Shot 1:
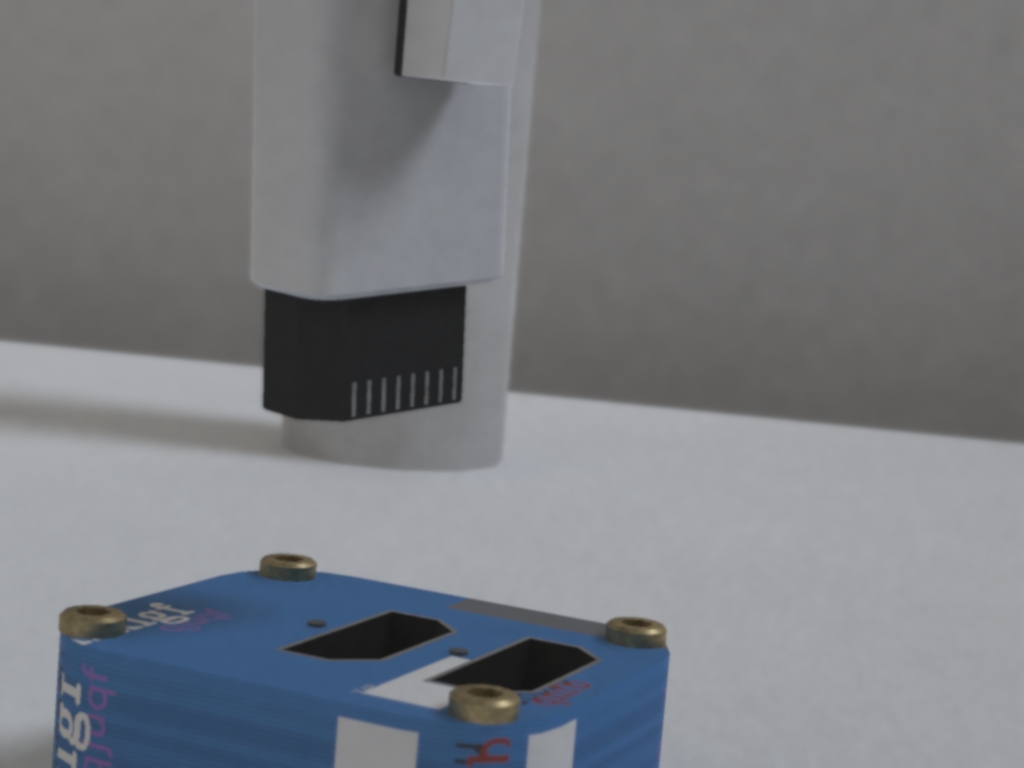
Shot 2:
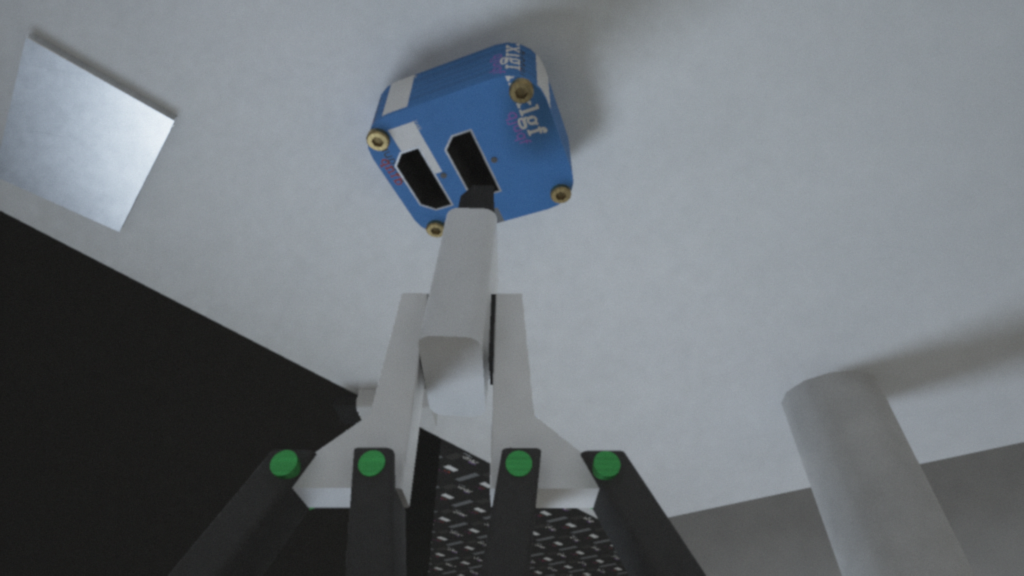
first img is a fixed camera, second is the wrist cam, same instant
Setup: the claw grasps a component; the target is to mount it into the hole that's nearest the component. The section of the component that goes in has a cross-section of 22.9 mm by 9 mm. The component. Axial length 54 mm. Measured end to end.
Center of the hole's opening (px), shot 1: (378, 637)
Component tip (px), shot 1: (376, 404)
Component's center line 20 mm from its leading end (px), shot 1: (381, 214)
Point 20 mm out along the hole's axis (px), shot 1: (392, 449)
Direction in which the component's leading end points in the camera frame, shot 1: [-0.04, 0.98, 0.21]
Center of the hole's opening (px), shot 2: (471, 166)
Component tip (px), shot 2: (478, 220)
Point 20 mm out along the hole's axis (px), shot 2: (467, 209)
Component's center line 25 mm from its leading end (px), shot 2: (469, 281)
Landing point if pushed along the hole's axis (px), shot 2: (482, 166)
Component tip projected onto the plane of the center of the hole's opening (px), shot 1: (358, 631)
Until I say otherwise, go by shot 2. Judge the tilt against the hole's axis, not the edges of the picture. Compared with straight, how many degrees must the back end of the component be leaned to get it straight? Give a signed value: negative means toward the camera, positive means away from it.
+5.4°
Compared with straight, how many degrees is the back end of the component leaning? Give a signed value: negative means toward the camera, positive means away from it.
-5.4°
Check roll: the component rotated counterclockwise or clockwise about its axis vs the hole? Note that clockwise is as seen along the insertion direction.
Clockwise
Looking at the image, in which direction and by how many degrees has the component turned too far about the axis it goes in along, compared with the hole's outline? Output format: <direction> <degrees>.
clockwise 20.3
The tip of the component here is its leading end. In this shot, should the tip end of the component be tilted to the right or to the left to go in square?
It should be tilted to the left.
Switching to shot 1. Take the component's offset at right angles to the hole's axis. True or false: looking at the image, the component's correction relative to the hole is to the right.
True
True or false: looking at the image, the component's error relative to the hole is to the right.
False
